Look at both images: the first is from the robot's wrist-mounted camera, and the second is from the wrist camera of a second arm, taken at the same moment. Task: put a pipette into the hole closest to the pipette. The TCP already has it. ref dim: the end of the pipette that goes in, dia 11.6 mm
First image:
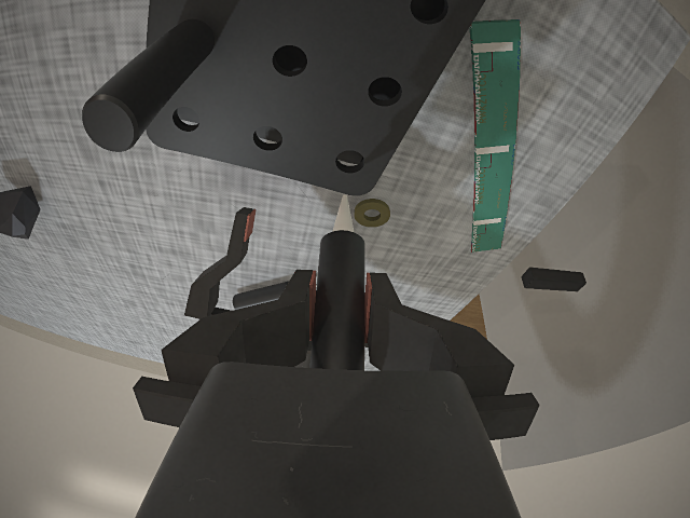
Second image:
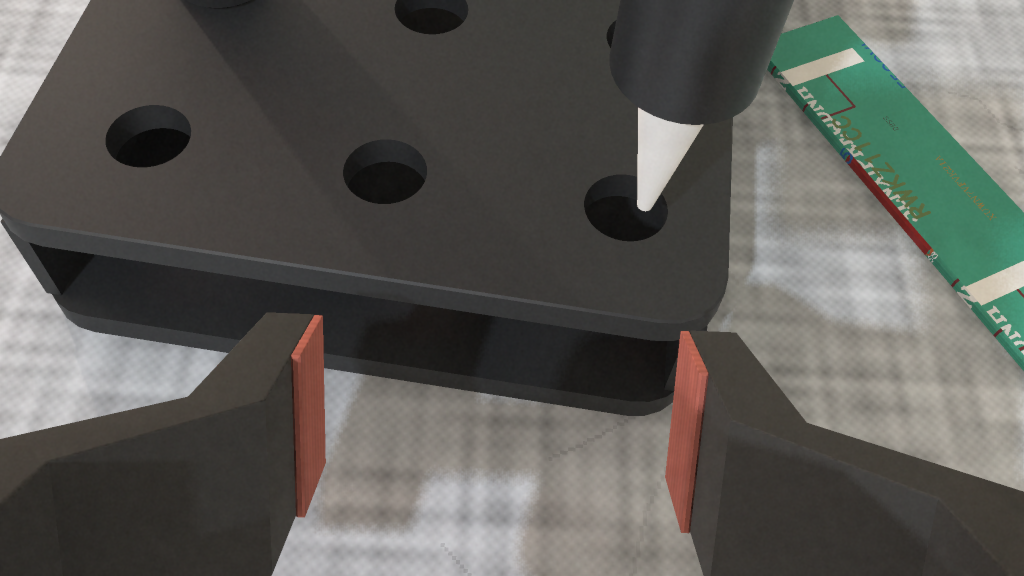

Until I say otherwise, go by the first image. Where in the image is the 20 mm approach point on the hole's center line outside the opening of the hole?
[349, 189]

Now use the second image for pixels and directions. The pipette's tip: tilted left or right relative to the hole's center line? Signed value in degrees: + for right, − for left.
-0.5

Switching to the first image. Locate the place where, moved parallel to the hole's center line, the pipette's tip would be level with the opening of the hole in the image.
[345, 177]

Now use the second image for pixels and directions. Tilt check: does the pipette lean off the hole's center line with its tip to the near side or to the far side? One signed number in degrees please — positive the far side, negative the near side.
1.2

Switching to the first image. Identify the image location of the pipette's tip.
[344, 196]

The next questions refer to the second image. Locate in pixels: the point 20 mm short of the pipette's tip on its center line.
[670, 117]

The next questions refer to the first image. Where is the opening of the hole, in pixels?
[350, 162]

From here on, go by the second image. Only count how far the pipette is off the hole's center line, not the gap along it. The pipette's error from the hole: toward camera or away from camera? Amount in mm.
Toward camera, 10.1 mm.

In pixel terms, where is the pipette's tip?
[644, 205]

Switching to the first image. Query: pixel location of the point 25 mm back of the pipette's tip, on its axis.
[343, 236]

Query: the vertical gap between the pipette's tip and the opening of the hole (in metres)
0.0141 m

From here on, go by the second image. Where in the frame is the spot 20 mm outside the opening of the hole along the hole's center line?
[645, 127]

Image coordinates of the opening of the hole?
[625, 207]

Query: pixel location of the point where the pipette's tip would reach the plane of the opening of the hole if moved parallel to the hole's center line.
[630, 257]

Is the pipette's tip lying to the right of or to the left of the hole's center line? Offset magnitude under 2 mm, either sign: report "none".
right

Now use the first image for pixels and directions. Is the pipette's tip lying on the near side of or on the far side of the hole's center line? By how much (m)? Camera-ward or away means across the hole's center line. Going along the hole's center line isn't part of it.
far side, 0.0103 m

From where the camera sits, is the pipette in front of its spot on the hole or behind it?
behind

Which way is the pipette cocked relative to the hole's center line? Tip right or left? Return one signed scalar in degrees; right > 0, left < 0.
0.1

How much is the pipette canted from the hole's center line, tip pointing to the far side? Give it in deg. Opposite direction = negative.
-1.3
